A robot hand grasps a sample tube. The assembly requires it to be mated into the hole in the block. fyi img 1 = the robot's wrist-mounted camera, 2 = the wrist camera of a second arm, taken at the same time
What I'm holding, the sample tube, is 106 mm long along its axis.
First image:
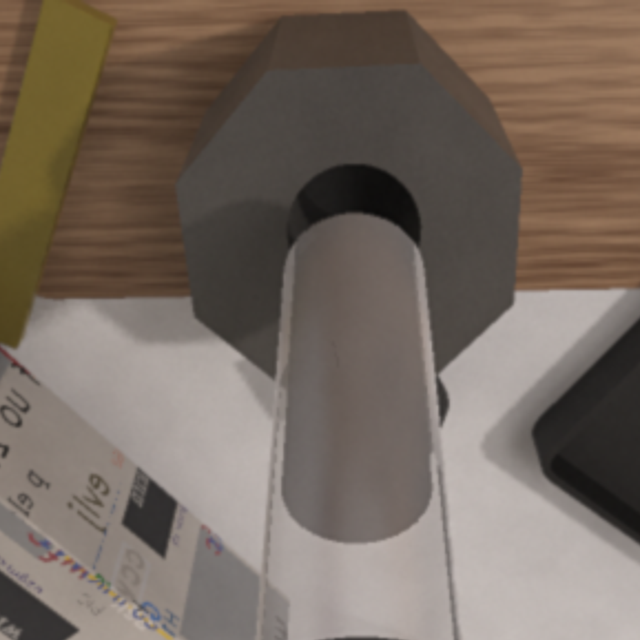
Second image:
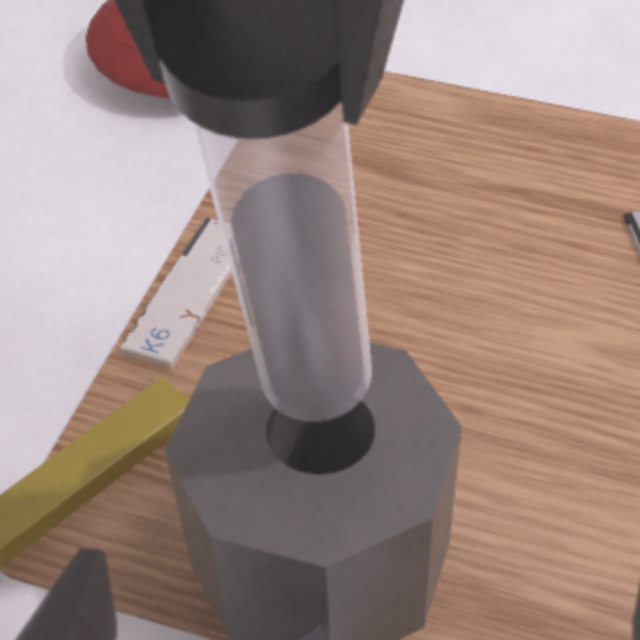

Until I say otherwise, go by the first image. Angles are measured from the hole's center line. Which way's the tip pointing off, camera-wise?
Toward the camera.
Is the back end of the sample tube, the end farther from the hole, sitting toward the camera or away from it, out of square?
Away from it
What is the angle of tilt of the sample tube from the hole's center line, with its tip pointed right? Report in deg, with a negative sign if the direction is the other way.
0
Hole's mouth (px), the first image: [354, 231]
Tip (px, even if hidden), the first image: [354, 275]
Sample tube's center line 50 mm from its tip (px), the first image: [356, 452]
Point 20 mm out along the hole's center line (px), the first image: [354, 269]
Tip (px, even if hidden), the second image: [316, 375]
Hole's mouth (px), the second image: [320, 429]
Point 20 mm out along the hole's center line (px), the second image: [318, 378]
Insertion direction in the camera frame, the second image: [0.01, 0.61, 0.79]
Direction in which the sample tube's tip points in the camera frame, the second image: [0.06, 0.48, 0.88]
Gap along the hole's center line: 22 mm
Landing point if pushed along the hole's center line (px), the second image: [319, 430]
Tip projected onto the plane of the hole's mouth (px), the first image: [353, 233]
